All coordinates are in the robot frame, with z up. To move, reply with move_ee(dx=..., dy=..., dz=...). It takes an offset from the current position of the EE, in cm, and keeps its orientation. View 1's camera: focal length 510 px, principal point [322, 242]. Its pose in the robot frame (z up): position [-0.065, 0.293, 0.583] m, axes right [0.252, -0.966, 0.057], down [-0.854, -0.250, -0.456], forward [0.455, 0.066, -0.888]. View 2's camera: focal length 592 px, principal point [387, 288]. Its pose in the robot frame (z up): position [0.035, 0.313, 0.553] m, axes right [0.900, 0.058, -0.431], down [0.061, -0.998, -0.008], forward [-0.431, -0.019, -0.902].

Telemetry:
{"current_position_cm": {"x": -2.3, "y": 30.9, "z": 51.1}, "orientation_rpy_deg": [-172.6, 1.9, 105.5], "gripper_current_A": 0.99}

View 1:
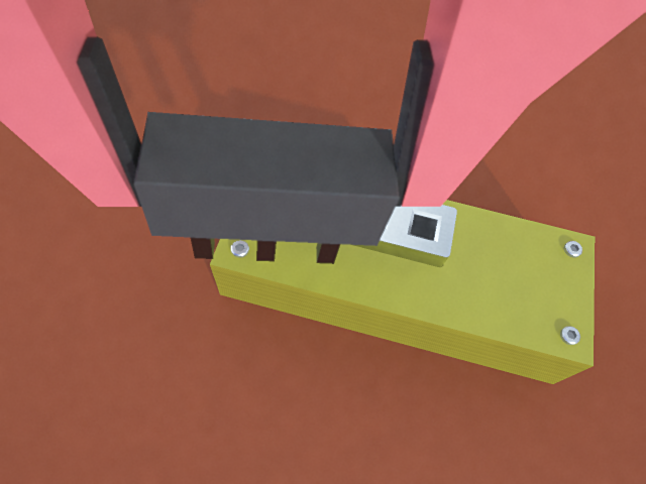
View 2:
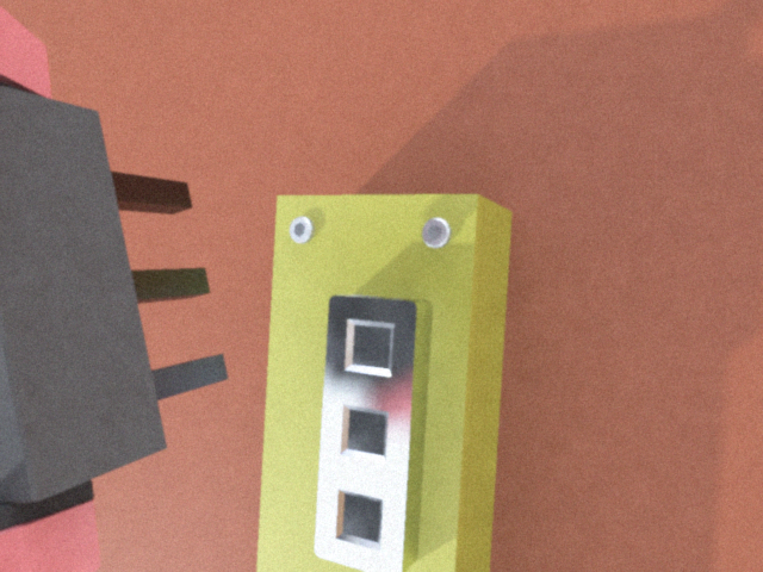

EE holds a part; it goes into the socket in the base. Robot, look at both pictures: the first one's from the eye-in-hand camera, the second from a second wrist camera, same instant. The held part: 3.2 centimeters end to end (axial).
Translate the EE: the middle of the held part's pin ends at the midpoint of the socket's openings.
move_ee(dx=2.2, dy=-1.9, dz=-1.0)
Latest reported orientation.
[-172.6, 1.9, 105.5]
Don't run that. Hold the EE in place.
move_ee(dx=0.0, dy=0.0, dz=0.0)
